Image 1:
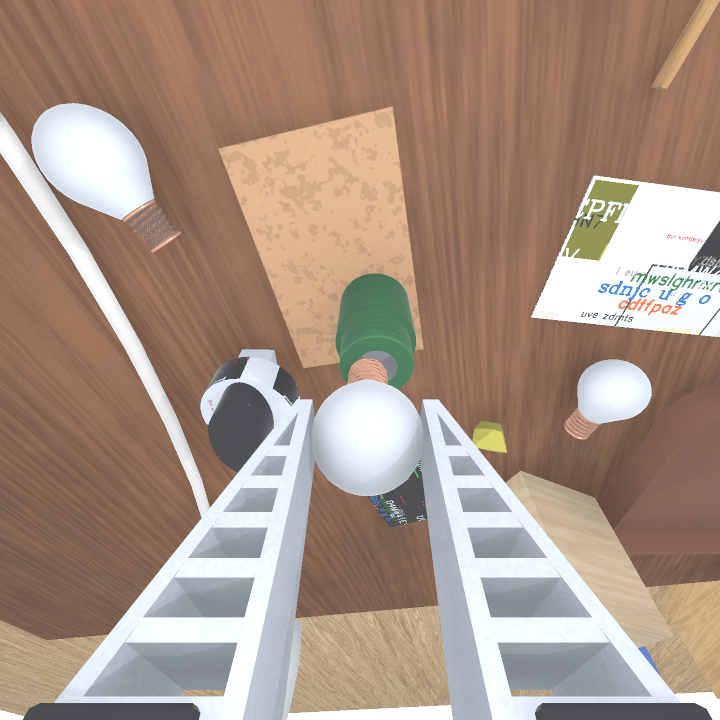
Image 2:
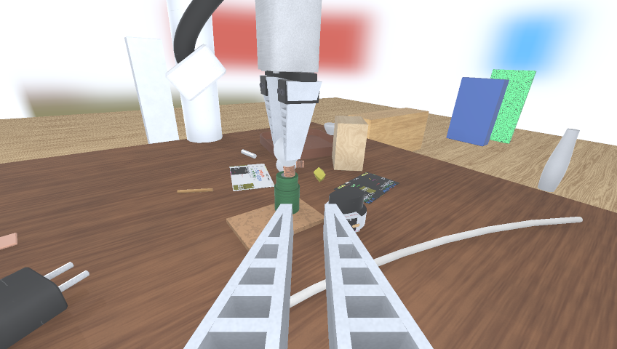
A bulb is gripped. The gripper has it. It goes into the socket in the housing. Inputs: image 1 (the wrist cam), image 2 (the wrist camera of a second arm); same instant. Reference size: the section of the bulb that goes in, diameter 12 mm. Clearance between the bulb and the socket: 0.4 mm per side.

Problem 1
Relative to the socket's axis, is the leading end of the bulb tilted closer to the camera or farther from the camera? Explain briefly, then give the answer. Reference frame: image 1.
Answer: If it were straight, the bulb would be seen about 39° from end-on
It's seen about 33° from end-on
Its back end leans 39 - 33 = 6° closer to the camera, so its leading end points farther from the camera
=> Farther
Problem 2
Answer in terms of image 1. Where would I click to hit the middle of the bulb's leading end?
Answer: (367, 373)
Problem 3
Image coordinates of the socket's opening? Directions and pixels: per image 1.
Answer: (376, 368)
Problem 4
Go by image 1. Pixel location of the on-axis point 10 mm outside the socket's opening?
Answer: (377, 389)
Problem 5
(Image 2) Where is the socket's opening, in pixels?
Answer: (287, 174)
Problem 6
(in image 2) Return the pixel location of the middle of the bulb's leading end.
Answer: (289, 174)
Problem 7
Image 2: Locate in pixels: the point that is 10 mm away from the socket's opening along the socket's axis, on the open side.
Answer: (287, 165)
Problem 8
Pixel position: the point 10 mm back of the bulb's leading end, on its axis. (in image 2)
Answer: (288, 166)
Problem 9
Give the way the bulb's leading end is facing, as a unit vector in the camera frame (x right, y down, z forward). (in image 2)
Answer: [0.05, 0.89, 0.44]
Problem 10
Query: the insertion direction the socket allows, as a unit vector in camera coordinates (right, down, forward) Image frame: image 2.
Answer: [-0.04, 0.91, 0.41]
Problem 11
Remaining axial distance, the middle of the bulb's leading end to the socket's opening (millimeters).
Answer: 0.7 mm
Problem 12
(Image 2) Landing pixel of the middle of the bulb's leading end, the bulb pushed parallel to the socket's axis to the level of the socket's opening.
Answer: (289, 175)
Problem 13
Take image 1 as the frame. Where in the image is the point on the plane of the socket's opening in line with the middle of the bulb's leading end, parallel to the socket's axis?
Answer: (367, 372)
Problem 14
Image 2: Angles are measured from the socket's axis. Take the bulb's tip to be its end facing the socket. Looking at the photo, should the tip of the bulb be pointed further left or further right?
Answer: It should be pointed further left.
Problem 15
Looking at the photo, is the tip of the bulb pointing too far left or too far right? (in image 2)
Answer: It's pointing too far right.
